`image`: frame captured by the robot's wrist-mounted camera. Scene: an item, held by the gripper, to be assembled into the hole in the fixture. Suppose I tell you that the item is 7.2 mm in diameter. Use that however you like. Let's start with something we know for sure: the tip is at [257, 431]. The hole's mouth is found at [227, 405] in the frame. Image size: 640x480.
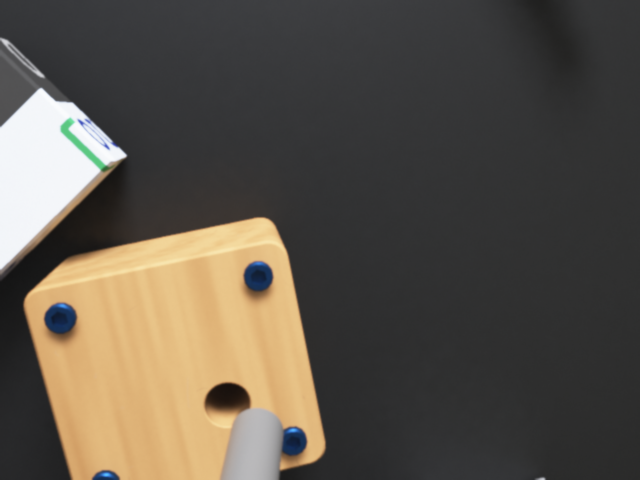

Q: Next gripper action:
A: Tilt the item's tail end 8° right and 6° towards the camera, pivoting on its tip. Shift the item 0.43 cm left and 0.65 cm away from the camera. Then guide it straight in.
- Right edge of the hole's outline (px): [250, 403]
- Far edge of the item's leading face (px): [258, 454]
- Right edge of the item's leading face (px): [283, 431]
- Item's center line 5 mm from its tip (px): [254, 451]
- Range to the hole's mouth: 12.9 cm
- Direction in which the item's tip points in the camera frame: [0.00, -0.28, 0.96]
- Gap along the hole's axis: 2.56 cm
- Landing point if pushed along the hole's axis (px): [250, 367]
